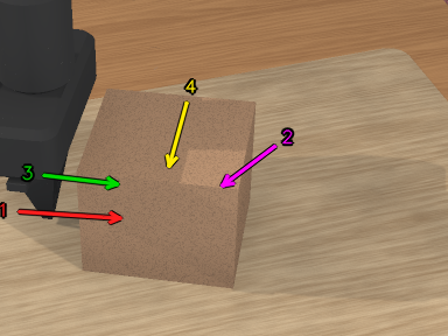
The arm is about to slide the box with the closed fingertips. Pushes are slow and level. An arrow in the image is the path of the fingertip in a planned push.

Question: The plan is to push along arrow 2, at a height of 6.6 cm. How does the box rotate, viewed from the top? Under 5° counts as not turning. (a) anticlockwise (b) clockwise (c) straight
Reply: b
